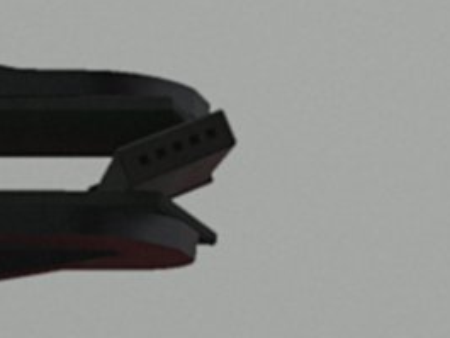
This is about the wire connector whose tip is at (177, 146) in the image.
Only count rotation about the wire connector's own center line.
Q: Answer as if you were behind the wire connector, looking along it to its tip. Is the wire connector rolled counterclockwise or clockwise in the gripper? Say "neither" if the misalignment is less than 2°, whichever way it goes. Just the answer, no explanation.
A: Clockwise
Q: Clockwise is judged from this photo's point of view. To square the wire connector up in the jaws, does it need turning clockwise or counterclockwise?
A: Clockwise
